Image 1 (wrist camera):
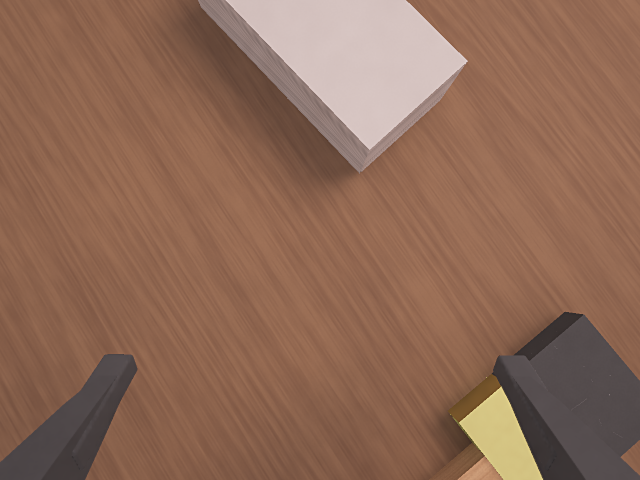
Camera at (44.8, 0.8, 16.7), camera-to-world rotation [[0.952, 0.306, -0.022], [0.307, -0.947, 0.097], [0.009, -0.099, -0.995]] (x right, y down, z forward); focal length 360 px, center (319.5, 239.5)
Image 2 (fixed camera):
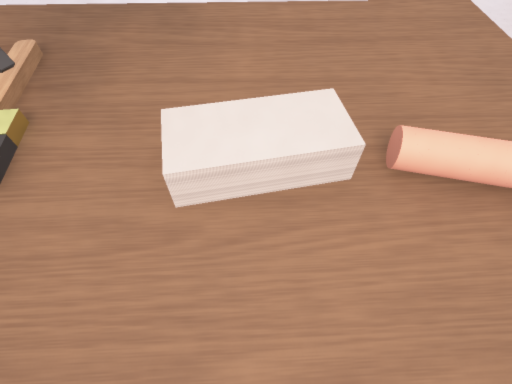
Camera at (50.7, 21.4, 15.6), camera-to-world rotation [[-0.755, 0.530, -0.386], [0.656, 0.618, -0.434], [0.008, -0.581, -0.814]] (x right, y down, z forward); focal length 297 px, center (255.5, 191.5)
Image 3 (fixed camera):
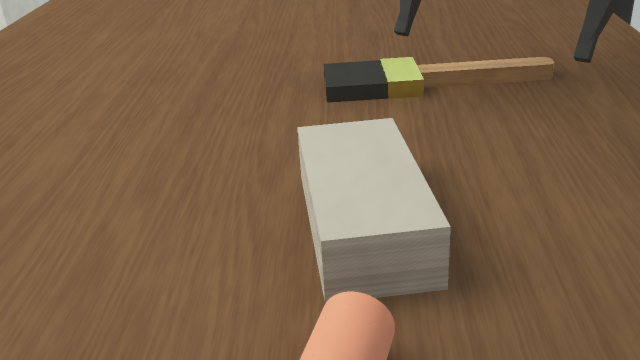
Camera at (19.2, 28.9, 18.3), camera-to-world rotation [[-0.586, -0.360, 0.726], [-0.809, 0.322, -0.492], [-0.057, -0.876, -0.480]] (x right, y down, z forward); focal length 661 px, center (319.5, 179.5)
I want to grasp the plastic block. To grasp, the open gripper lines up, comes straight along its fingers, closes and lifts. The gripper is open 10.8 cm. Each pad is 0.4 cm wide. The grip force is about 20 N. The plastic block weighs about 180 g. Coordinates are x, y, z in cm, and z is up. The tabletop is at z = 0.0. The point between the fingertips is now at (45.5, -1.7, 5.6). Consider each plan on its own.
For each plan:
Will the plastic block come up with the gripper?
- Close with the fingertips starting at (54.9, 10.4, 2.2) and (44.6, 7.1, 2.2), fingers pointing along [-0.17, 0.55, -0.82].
No
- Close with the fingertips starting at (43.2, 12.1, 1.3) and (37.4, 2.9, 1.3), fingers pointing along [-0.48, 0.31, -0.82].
No
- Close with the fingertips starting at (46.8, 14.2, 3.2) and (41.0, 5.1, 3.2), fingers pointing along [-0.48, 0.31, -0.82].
Yes
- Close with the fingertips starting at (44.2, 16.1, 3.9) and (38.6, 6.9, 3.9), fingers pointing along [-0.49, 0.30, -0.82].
No
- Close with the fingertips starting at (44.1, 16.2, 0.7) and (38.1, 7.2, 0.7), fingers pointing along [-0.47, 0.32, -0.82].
Yes
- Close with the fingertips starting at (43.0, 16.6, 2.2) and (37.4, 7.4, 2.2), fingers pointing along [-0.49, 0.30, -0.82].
Yes
